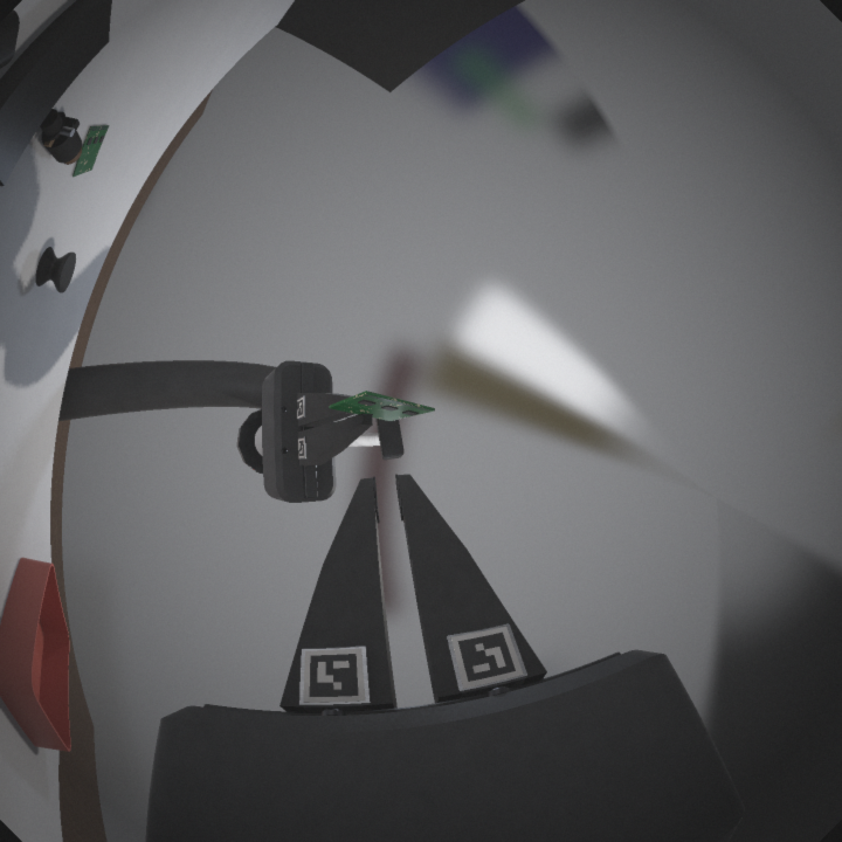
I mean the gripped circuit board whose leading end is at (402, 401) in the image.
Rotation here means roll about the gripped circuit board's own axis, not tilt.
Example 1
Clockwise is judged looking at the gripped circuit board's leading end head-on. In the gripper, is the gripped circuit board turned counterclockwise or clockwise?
Clockwise

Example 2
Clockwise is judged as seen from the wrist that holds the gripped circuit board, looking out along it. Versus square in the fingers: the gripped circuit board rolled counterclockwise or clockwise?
Counterclockwise

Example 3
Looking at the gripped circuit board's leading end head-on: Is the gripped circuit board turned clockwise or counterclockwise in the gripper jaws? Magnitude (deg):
9.0 deg clockwise

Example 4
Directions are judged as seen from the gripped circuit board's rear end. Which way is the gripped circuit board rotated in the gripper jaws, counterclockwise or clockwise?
Counterclockwise
